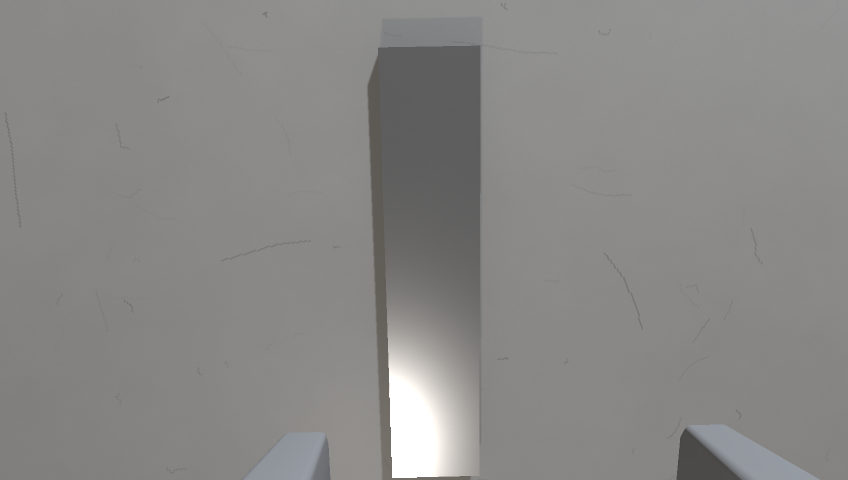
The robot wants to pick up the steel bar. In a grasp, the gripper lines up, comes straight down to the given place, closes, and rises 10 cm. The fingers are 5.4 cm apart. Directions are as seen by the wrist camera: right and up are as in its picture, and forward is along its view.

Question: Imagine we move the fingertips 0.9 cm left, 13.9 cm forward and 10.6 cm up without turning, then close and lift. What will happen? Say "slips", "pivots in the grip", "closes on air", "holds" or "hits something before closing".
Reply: pivots in the grip
